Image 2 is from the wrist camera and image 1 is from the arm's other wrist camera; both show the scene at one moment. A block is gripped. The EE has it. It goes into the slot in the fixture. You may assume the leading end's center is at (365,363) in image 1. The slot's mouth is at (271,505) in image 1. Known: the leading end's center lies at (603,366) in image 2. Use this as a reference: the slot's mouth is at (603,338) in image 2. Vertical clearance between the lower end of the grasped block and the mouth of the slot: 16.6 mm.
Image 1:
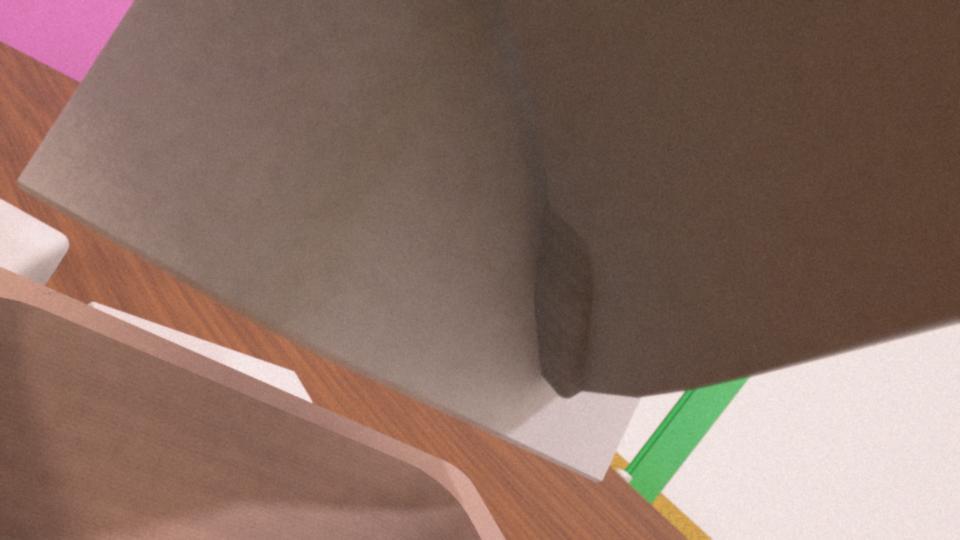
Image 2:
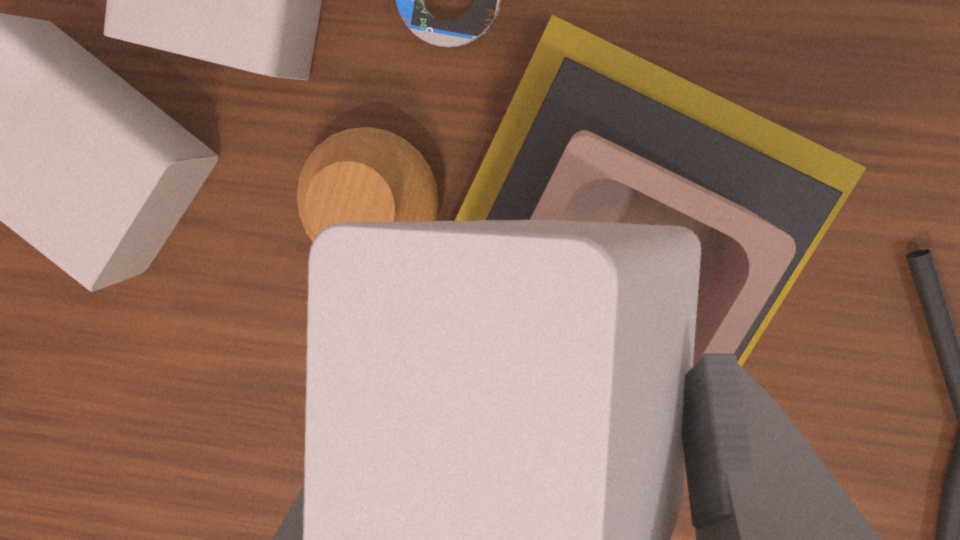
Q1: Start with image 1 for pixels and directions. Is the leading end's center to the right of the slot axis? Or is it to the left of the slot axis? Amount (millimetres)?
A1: 0.5 mm left
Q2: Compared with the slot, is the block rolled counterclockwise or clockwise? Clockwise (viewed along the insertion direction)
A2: counterclockwise
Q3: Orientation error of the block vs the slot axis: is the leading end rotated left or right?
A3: right
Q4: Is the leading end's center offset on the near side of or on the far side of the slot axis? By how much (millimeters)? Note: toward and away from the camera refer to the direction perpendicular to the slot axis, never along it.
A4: 0.3 mm to the near side
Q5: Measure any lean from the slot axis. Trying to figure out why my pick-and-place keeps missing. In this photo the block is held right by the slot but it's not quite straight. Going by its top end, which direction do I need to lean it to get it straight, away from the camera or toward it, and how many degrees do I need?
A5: Toward the camera, 15°
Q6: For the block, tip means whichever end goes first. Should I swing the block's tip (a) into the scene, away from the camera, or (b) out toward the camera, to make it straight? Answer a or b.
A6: a
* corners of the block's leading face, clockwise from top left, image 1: (2,178), (396,373), (605,486), (276,336)
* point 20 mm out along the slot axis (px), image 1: (390,336)
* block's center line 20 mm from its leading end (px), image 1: (465,178)
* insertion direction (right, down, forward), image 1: [-0.58, 0.81, 0.10]
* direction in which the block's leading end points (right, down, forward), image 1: [-0.46, 0.88, -0.15]
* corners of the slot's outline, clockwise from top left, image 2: (587,165), (764,253), (617,495), (459,414)
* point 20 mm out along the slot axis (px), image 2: (605,370)
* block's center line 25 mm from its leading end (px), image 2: (569,395)
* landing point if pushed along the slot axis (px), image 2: (601,340)
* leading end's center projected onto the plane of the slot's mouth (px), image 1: (266,503)
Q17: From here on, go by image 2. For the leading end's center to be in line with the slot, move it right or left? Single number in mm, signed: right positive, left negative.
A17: 0.3
